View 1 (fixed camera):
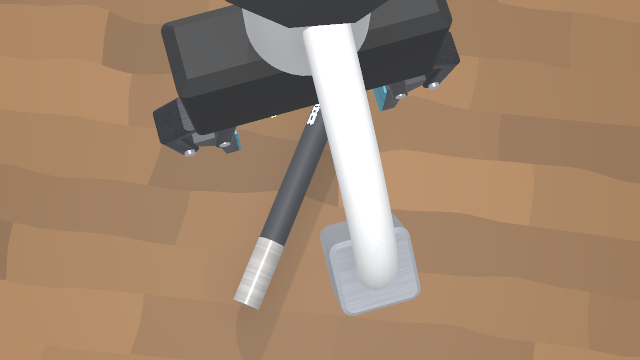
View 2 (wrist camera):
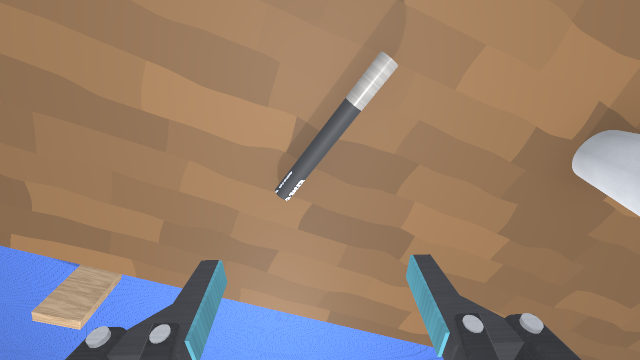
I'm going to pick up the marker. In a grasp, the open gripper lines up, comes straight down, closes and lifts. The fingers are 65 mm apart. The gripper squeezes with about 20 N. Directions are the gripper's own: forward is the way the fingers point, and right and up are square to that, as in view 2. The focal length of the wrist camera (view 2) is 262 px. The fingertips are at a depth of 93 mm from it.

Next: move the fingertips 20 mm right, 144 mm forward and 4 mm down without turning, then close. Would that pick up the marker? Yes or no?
Yes

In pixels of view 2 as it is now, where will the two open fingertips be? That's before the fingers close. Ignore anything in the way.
[299, 142] and [376, 141]
